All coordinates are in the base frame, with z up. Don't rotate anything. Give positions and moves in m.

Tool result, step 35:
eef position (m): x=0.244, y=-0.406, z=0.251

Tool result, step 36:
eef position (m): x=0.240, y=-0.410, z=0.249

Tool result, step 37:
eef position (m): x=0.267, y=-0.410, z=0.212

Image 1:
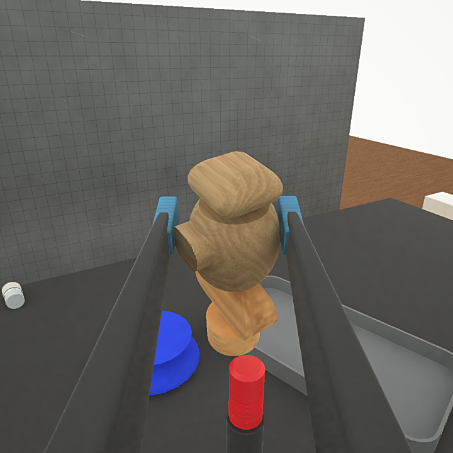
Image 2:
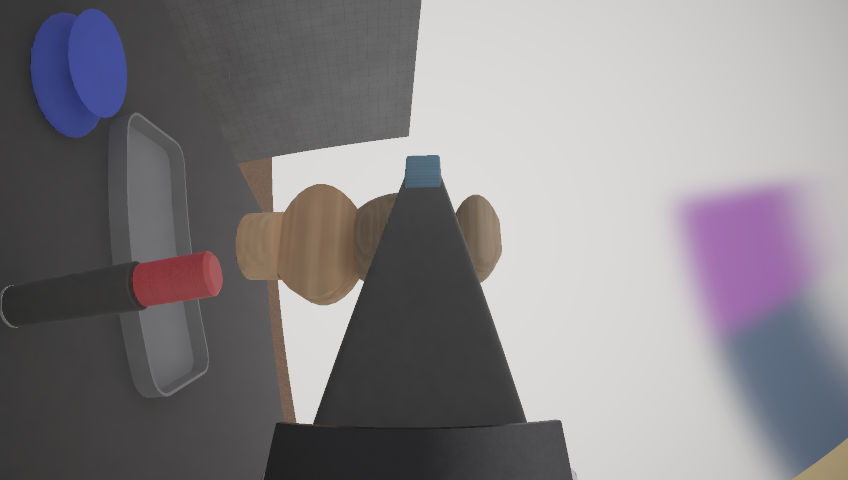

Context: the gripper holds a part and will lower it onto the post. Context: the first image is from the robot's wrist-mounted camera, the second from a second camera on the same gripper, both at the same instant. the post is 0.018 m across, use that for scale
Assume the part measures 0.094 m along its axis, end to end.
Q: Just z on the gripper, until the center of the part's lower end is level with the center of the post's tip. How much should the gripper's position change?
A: x=0.000, y=0.000, z=-0.016
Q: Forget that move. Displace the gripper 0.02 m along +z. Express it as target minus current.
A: x=0.000, y=0.000, z=0.020
